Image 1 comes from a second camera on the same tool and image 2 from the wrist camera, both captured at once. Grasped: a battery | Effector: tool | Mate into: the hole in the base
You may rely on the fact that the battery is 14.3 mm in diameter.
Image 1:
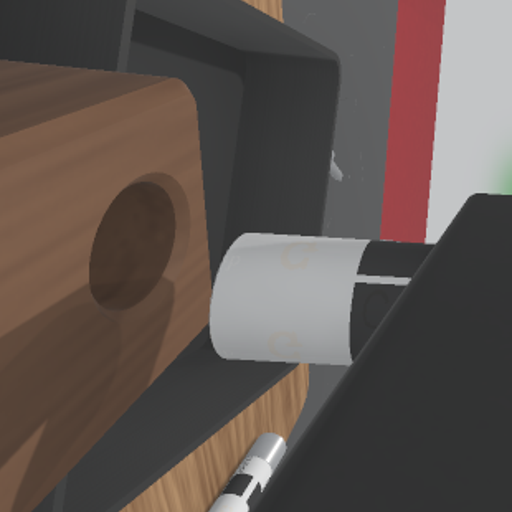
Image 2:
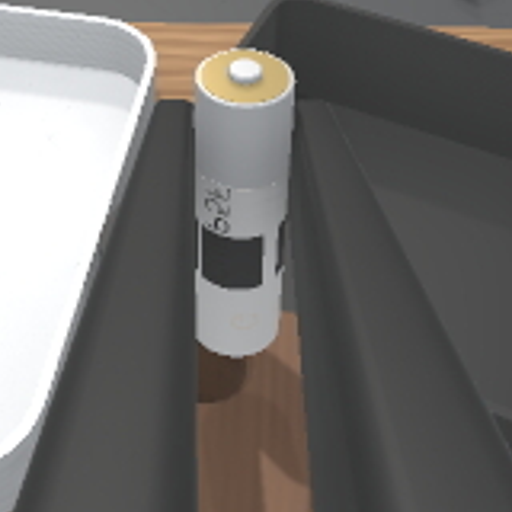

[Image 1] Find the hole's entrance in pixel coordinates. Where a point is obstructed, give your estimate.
(145, 246)
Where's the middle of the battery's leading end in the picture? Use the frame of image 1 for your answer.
(237, 293)
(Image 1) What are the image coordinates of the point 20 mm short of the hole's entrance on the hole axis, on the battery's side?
(315, 265)
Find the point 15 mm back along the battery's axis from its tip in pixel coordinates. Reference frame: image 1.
(365, 301)
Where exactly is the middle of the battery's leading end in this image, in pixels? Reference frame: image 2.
(235, 324)
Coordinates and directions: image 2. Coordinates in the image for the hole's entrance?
(203, 361)
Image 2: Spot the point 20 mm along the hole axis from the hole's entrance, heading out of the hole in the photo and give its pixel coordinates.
(207, 282)
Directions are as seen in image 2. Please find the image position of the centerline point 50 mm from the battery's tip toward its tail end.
(245, 75)
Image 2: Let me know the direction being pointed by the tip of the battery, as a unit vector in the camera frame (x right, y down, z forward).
[-0.01, 0.85, 0.52]
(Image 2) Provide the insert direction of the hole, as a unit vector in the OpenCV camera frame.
[-0.02, 0.82, 0.58]
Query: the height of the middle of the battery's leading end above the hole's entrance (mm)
11 mm
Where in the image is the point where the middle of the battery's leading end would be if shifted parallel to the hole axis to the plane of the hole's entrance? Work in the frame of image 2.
(232, 364)
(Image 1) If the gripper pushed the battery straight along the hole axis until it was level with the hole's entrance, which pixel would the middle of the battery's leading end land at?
(149, 283)
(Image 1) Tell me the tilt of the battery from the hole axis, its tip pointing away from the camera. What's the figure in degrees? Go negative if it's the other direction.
-2
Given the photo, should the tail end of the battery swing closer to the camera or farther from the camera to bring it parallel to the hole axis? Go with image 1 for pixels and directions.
Closer
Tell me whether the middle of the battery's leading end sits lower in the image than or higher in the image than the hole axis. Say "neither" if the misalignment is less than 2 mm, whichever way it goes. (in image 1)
Lower
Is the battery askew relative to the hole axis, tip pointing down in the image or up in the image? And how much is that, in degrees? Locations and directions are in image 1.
Down, 3°
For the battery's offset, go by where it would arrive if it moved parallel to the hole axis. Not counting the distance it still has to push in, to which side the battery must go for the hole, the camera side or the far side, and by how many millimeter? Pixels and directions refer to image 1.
To the camera side, 3 mm.
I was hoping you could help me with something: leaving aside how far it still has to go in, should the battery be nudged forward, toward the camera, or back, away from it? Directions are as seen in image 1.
forward
